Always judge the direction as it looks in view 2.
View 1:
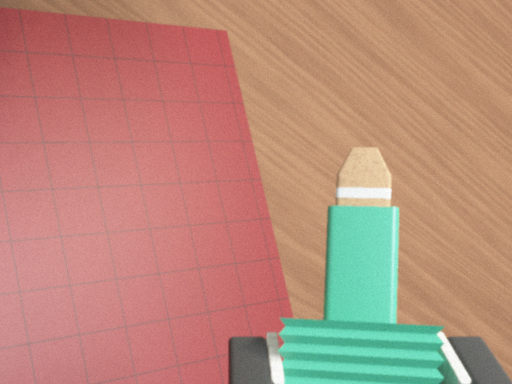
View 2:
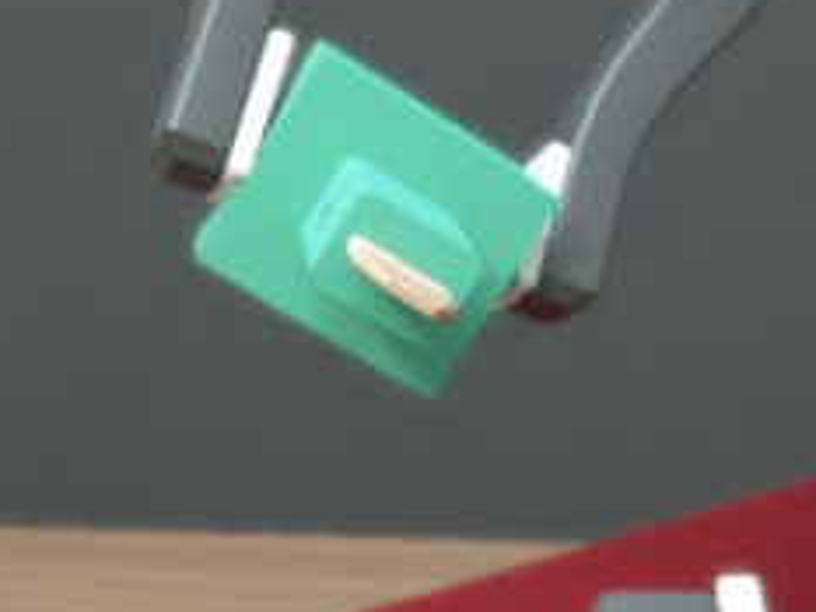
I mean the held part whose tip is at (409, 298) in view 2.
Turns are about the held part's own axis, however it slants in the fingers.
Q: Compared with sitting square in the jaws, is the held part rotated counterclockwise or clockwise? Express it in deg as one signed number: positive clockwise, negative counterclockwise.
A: 10
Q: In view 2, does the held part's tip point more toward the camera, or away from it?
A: Toward
